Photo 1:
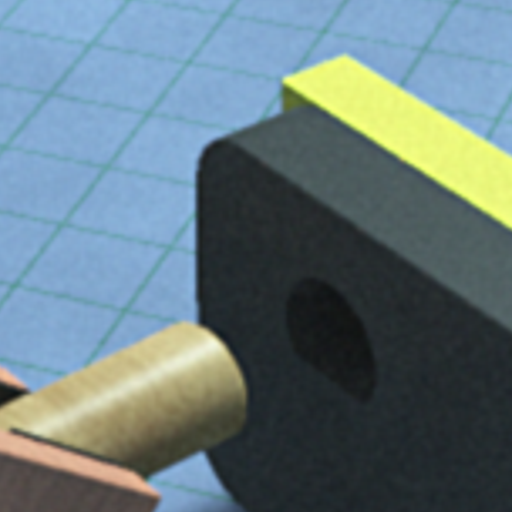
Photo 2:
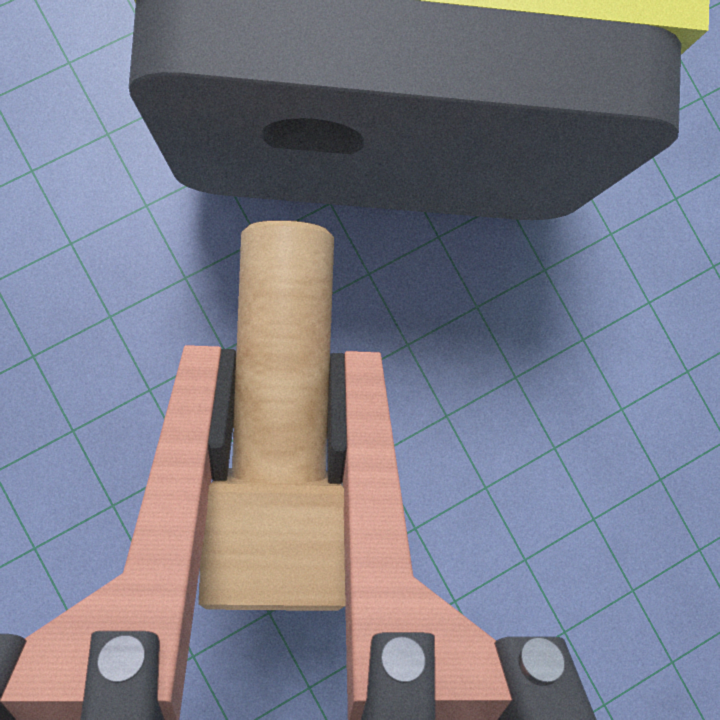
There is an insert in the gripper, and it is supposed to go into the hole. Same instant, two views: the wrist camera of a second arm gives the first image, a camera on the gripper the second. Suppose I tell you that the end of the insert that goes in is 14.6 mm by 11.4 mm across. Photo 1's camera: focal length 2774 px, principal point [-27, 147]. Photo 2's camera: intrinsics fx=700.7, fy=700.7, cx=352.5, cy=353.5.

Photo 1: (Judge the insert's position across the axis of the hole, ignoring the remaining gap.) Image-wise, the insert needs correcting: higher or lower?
Lower

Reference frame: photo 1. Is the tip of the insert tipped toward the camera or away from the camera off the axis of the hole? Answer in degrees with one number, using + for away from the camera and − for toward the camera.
0

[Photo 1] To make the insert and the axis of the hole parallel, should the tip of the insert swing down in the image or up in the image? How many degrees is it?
Down, 2 degrees

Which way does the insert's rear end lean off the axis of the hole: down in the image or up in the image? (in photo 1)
Down

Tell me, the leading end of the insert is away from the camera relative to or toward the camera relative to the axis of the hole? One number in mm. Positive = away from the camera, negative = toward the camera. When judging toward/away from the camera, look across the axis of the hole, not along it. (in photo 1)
2.1
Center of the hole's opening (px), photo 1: [330, 344]
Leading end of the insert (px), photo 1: [211, 376]
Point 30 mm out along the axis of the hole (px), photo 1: [120, 437]
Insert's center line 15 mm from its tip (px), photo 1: [107, 428]
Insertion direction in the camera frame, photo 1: [0.84, -0.32, 0.44]
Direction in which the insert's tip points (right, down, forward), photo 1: [0.82, -0.35, 0.45]
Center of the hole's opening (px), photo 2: [313, 139]
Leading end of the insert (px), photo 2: [288, 230]
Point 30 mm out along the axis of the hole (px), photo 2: [300, 326]
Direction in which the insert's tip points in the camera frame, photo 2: [0.03, -1.00, 0.05]
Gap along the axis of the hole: 15.0 mm
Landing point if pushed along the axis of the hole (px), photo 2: [294, 137]
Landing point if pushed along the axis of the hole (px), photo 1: [314, 331]
